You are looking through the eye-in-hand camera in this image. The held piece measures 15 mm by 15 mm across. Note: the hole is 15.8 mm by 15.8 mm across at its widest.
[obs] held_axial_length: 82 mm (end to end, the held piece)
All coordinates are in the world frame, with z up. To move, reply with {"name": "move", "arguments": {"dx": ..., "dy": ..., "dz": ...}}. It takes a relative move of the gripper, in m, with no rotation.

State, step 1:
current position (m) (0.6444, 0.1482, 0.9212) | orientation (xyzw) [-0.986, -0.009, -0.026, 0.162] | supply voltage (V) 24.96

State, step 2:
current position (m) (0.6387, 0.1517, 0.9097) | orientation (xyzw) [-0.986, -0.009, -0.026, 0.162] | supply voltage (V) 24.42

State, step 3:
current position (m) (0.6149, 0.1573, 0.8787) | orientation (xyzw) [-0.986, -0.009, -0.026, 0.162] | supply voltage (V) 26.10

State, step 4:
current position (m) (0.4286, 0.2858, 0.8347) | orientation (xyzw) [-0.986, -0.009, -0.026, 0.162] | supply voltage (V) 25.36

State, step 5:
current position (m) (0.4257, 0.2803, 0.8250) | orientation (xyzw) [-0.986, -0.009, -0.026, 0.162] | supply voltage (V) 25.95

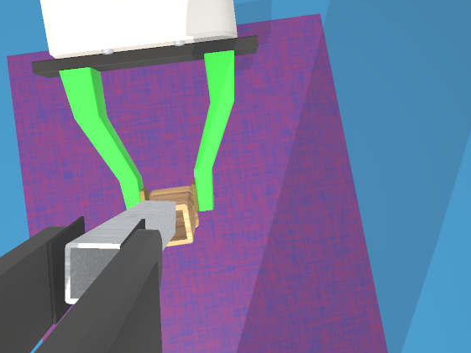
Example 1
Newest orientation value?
[-0.986, -0.009, -0.026, 0.162]

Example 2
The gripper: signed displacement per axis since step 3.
(-0.1892, 0.1230, -0.0537)
